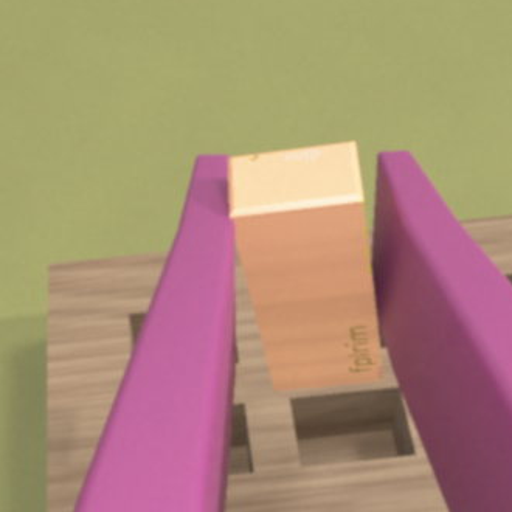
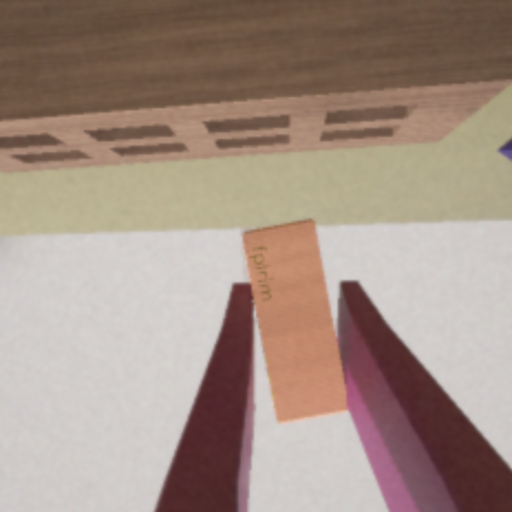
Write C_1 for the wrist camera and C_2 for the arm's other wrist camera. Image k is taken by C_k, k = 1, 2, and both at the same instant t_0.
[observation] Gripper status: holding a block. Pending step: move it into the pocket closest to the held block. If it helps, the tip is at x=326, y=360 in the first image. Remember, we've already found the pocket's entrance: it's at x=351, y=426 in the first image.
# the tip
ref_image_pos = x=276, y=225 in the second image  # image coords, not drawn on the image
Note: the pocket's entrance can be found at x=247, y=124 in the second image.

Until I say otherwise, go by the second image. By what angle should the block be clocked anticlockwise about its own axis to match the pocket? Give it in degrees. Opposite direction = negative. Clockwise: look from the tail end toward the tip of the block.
5
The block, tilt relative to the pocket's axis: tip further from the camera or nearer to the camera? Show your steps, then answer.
If it were straight, the block would be seen about 86° from end-on
It's seen about 89° from end-on
Its tail end leans 89 - 86 = 3° further from the camera, so its tip points nearer to the camera
Answer: Nearer
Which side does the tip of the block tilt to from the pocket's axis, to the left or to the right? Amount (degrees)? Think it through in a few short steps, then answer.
Tip at x=276, y=225
30 mm back along its center line: x=304, y=375
If it were straight, that would be at x=284, y=378
The difference has a component of 19.9 px to the right
At about 5.12 px/mm, that's 19.9 / 5.12 = 3.9 mm
Its tail end leans asin(3.9 / 30) = 7° that way, so its tip points to the left
Answer: 7° left
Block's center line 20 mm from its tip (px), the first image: x=310, y=271
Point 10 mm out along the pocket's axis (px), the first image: x=355, y=392
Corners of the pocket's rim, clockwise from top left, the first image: x=289, y=398, x=399, y=386, x=416, y=455, x=300, y=467
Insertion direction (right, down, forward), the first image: [0.06, 0.66, 0.75]
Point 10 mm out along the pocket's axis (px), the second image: x=250, y=175
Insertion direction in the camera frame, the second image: [-0.05, -1.00, -0.01]
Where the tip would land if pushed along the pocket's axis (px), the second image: x=270, y=122
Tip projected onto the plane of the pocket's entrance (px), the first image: x=321, y=430
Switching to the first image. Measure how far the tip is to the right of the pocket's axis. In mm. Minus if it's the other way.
-4.2
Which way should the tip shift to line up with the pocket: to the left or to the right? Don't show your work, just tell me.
Right
